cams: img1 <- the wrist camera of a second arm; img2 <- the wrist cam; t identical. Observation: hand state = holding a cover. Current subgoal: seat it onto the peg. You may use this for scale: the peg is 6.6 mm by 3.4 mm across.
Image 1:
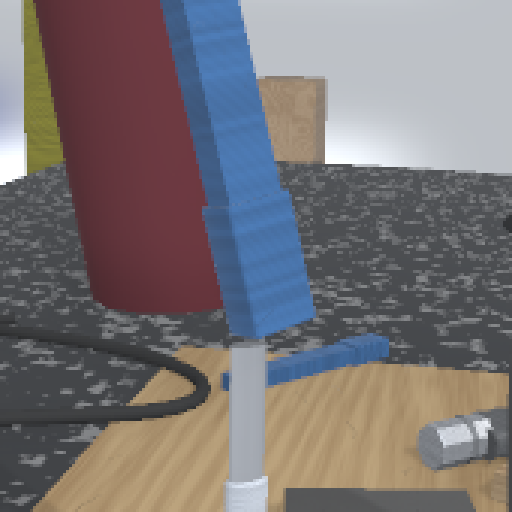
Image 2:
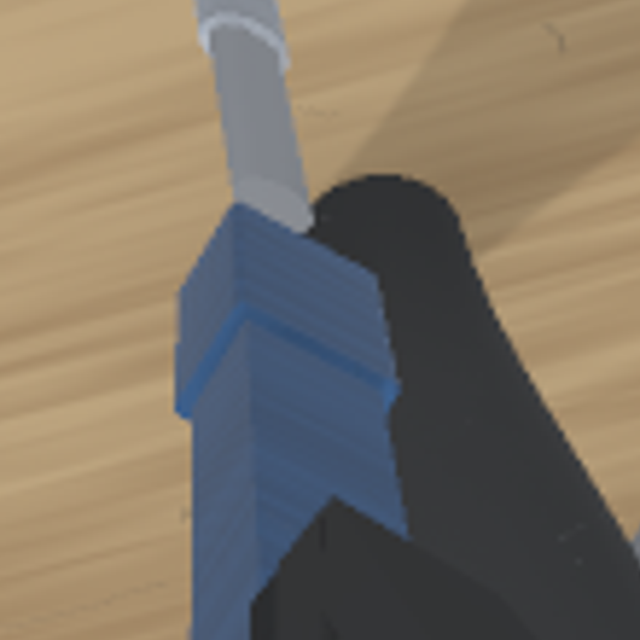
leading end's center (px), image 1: (273, 326)
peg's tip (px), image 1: (248, 344)
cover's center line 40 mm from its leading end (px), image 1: (216, 77)
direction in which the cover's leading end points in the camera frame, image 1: [0.22, 0.93, 0.31]
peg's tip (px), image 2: (273, 205)
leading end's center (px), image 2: (276, 286)
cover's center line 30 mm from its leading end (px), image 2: (292, 460)
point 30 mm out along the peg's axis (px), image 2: (319, 464)
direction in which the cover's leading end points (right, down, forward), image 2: [-0.02, -0.34, 0.94]
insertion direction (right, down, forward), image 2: [-0.09, -0.54, 0.84]
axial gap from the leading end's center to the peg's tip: 3.6 mm
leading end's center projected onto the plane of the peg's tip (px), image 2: (271, 259)
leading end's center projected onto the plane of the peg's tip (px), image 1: (273, 348)
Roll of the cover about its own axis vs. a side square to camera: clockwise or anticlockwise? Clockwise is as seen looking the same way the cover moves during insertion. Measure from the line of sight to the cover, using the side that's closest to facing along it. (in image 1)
anticlockwise
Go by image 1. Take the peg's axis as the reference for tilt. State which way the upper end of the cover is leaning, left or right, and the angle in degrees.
Left, 14 degrees
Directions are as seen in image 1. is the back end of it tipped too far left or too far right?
left
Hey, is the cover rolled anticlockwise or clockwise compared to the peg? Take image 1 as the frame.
anticlockwise
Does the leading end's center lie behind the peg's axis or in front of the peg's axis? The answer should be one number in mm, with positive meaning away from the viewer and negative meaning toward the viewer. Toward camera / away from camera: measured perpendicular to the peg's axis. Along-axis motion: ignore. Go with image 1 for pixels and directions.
-2.0
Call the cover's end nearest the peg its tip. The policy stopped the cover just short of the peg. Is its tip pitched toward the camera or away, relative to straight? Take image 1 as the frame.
Its tip is pitched toward the camera.
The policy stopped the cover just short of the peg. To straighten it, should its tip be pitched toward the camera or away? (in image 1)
Its tip should be pitched away from the camera.
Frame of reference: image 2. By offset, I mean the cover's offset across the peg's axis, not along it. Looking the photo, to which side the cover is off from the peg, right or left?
Left
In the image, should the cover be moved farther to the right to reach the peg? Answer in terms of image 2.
Yes
